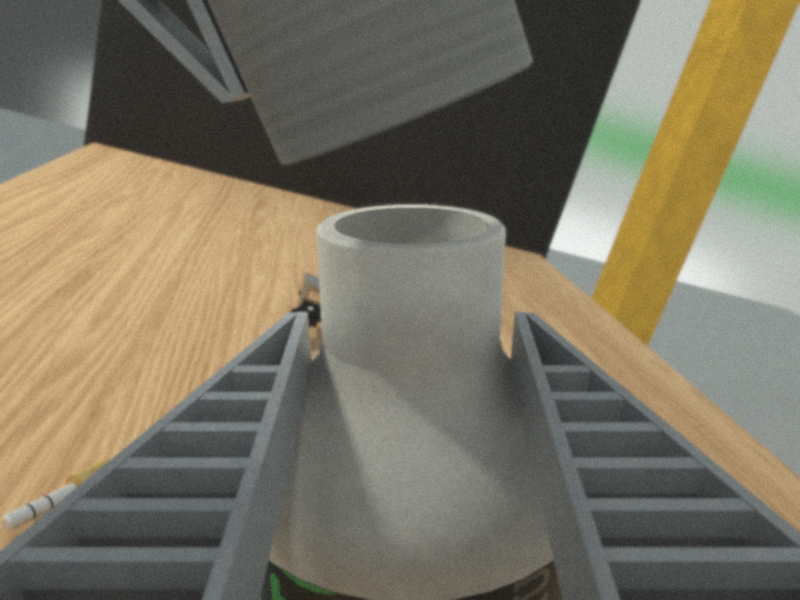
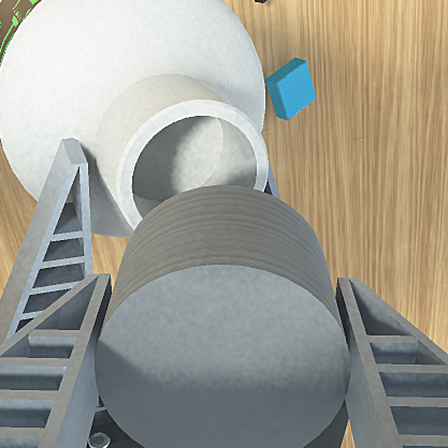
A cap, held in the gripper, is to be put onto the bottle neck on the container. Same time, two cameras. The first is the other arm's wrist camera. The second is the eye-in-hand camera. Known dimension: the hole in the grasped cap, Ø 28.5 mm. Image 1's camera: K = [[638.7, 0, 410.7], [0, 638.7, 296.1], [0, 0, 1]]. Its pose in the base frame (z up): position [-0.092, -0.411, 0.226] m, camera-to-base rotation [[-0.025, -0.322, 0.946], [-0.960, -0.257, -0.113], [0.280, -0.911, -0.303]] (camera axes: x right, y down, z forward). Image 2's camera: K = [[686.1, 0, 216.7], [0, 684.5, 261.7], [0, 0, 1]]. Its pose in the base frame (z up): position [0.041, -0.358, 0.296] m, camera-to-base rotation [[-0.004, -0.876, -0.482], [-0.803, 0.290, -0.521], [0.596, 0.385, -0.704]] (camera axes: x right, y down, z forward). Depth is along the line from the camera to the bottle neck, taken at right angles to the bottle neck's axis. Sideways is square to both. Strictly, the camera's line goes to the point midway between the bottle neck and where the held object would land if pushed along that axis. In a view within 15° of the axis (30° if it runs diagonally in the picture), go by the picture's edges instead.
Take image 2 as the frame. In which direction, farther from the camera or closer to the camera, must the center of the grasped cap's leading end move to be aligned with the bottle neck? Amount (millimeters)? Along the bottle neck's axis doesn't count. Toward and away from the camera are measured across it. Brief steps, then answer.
Image 2: leading end at (223, 279), bottle neck at (196, 179)
Image 1: leading end at (404, 113), bottle neck at (411, 223)
Let g be the gap along the axis, d the offset away from image 2's camera, and s the offset to the right in image 2
s ≈ -6.4 mm
In image 2 it looks 14.4 mm out along the axis: 0.49 g + 0.87 d + 0.05 s = 14.4
In image 1 it looks 13.1 mm out along the axis: 0.97 g - 0.19 d + 0.13 s = 13.1
Solving: g = 15.9 mm, d = 8.0 mm
Answer: closer, 8.0 mm
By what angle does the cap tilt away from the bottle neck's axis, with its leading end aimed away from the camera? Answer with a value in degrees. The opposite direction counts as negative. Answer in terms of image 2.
+13
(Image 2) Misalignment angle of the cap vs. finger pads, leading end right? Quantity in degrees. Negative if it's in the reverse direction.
0
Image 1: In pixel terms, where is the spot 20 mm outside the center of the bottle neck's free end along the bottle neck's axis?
(411, 76)
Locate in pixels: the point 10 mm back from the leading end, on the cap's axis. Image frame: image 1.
(372, 29)
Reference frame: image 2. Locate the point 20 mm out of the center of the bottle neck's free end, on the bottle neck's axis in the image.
(241, 231)
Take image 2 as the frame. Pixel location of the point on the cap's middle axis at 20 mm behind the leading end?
(222, 356)
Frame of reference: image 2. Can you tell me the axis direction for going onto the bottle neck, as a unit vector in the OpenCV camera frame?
[-0.35, -0.47, 0.81]
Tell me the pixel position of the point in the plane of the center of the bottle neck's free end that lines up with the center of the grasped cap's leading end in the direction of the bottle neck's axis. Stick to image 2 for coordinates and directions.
(191, 234)
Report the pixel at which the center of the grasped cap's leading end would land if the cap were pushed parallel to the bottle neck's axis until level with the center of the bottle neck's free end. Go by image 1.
(405, 242)
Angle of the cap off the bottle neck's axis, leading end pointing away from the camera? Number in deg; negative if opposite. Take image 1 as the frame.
-1
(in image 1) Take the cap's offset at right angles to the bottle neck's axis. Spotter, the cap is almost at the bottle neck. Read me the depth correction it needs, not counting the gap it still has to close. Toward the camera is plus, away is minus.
-10.2 mm
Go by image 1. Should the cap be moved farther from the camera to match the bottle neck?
Yes
